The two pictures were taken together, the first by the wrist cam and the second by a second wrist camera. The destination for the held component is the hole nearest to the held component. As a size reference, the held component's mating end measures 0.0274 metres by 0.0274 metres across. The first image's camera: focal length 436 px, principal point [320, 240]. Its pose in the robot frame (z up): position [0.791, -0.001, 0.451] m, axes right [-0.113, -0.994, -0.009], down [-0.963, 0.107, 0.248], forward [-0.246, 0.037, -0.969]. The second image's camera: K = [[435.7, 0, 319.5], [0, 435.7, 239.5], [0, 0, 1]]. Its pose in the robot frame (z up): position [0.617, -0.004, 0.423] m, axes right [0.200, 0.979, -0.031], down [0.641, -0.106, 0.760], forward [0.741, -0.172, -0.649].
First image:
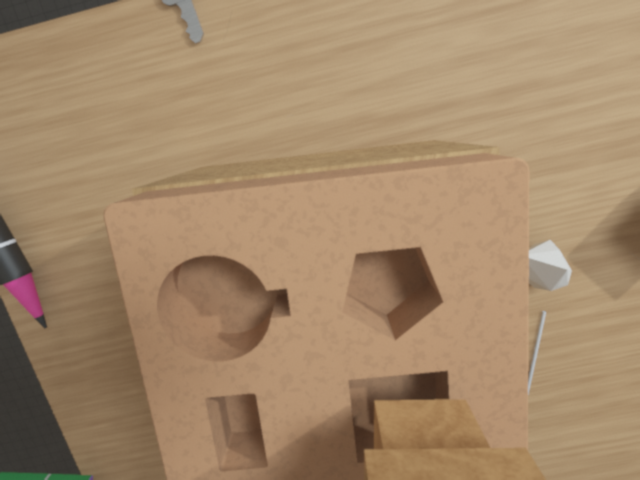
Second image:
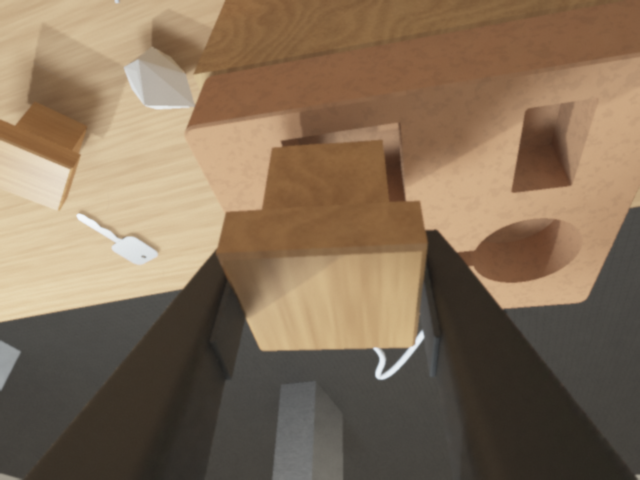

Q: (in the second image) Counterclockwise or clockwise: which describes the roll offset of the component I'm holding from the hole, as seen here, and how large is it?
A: Clockwise, 5°.
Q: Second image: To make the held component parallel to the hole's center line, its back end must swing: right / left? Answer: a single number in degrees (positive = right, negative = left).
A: 0
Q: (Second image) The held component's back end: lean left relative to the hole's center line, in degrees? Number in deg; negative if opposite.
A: 0
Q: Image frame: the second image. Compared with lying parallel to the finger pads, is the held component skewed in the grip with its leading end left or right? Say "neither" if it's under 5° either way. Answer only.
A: neither
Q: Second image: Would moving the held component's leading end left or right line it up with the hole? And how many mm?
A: right, 4.5 mm
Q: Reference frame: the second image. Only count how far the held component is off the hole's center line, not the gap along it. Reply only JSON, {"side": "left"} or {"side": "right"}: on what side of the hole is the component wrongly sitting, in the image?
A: {"side": "left"}
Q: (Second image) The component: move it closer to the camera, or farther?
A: Farther
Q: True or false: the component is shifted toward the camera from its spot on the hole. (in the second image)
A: True
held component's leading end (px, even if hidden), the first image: [417, 436]
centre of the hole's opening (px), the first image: [401, 418]
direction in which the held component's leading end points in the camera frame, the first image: [0.01, -0.25, 0.97]
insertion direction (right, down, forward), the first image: [0.01, -0.25, 0.97]
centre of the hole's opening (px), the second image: [348, 177]
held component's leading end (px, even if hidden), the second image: [331, 181]
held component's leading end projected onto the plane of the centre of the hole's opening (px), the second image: [331, 170]
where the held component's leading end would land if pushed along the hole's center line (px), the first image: [414, 425]
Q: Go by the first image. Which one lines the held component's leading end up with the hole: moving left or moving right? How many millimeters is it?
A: left, 3.4 mm
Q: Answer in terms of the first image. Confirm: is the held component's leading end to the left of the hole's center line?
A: no
